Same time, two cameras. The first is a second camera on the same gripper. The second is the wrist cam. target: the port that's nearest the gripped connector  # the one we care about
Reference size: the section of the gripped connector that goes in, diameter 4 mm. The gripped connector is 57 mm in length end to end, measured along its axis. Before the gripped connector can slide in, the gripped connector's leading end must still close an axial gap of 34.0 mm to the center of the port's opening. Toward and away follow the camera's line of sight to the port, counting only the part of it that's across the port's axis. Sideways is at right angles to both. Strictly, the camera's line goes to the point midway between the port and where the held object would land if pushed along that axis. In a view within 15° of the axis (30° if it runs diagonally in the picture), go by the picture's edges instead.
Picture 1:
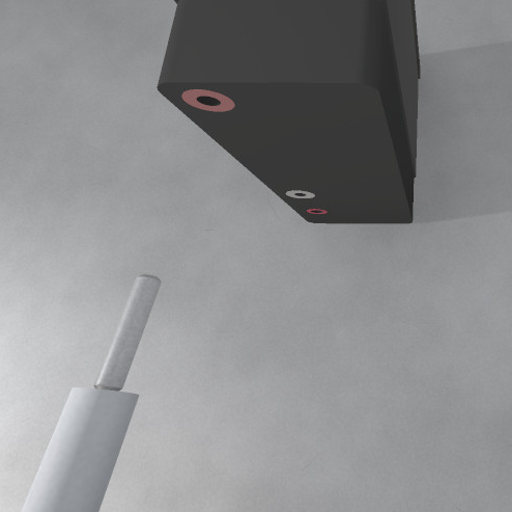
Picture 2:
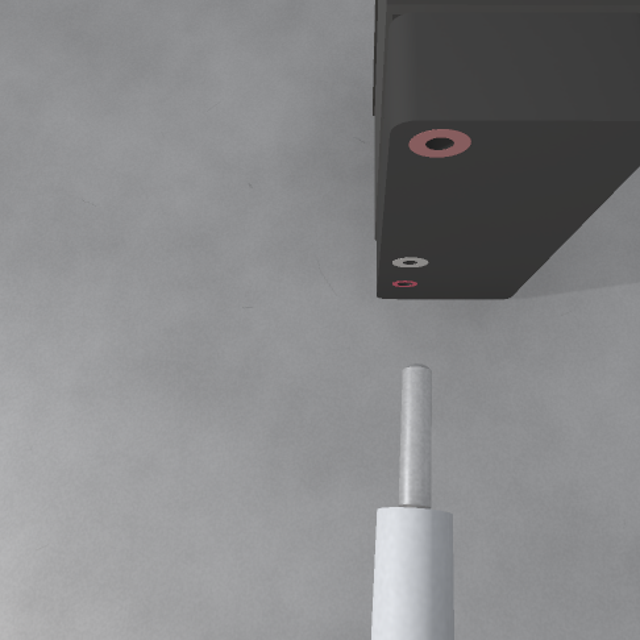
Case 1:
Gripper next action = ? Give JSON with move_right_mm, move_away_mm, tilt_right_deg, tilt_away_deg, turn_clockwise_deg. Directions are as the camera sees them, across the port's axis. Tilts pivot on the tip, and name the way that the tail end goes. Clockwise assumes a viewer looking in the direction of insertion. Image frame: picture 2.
{"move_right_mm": 4.4, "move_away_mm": 0.0, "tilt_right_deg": 2, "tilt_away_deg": 11, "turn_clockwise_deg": 0}

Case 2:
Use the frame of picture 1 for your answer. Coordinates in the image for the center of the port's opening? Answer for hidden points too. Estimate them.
x=208, y=100

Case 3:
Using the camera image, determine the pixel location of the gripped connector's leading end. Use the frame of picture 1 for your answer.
x=150, y=276

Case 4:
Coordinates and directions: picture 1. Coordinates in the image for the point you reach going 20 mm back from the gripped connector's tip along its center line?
x=101, y=406

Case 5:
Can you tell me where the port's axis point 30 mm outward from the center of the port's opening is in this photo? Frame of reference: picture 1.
x=178, y=253

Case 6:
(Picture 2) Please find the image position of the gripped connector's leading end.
x=417, y=366

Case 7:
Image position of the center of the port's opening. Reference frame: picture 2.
x=439, y=143

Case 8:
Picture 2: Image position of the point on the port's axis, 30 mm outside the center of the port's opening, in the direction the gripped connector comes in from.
x=448, y=337

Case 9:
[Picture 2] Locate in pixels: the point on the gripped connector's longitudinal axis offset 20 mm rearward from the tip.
x=414, y=530

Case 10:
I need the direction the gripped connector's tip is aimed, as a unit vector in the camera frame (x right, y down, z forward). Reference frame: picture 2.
[0.07, -0.85, 0.52]

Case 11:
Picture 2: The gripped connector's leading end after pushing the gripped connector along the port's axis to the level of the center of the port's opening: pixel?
x=411, y=144

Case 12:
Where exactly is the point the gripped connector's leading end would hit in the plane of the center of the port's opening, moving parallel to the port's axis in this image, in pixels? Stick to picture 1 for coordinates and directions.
x=188, y=101

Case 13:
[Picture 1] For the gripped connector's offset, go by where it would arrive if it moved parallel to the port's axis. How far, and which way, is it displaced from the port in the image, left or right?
3.6 mm left
